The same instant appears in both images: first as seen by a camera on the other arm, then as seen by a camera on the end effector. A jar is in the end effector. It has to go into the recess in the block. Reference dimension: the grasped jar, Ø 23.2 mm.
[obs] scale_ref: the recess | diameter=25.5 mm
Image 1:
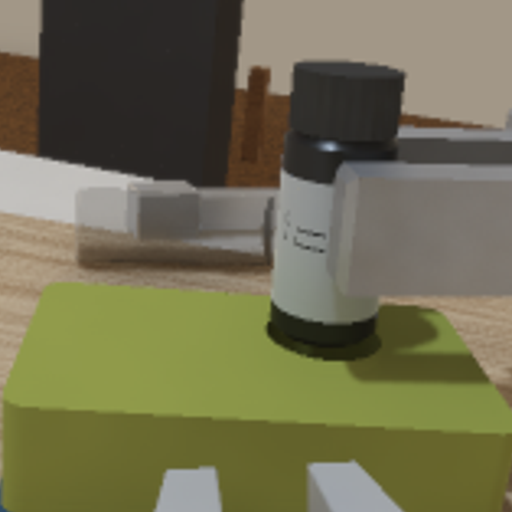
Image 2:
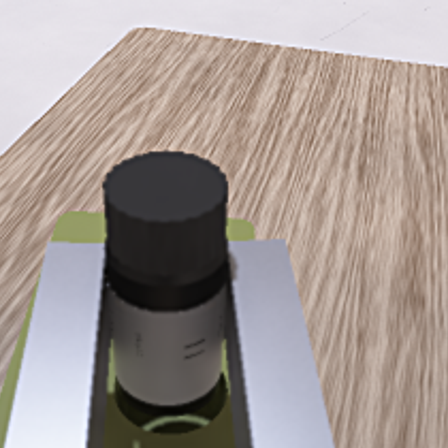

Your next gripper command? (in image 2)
It's lined up and straight, so push it straight in.
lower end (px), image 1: (321, 328)
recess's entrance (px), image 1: (323, 334)
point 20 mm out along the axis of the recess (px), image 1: (335, 248)
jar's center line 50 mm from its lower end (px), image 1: (346, 98)
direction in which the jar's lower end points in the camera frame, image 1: [-0.06, 0.94, 0.33]
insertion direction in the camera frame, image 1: [-0.09, 0.94, 0.32]
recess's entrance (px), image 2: (170, 388)
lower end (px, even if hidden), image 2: (168, 382)
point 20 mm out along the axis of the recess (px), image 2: (170, 333)
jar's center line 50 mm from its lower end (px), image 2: (165, 210)
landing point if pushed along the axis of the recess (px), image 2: (168, 386)
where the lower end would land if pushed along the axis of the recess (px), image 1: (320, 335)
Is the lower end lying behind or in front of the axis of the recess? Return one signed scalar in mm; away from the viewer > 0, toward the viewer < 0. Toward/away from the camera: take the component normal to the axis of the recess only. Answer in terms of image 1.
-0.7
